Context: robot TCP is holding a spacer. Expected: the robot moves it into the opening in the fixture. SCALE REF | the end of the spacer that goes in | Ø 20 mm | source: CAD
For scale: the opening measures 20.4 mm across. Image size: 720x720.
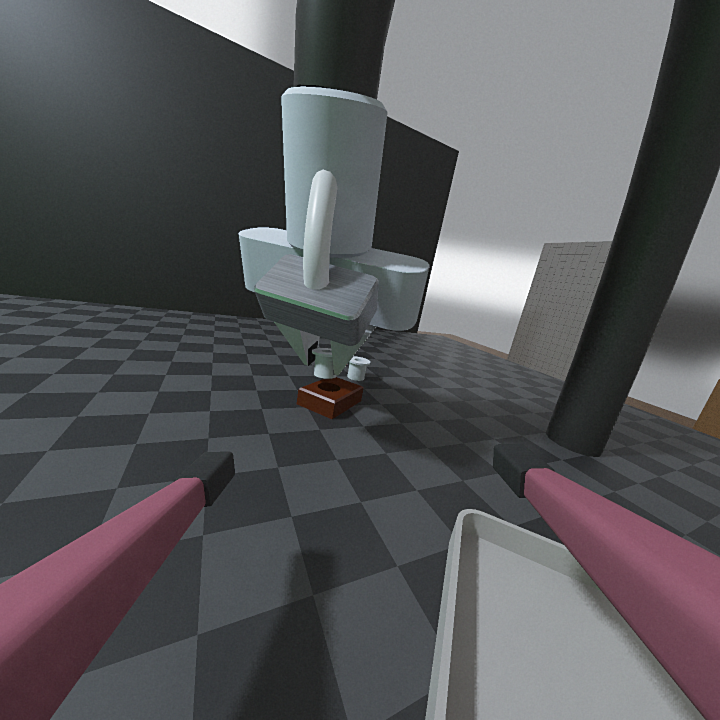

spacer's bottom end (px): (325, 375)
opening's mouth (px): (329, 387)
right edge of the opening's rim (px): (340, 388)
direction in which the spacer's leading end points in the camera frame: [-0.12, 0.97, 0.22]
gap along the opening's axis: 9.0 mm
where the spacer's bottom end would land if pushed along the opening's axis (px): (323, 384)
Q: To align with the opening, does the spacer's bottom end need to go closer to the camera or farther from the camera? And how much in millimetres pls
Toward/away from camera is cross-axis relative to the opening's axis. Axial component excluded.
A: Unclear from this view: probably between 8.0 mm closer and 2.0 mm farther. A closer look or another angle would help.
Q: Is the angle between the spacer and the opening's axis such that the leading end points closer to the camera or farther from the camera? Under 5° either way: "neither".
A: neither
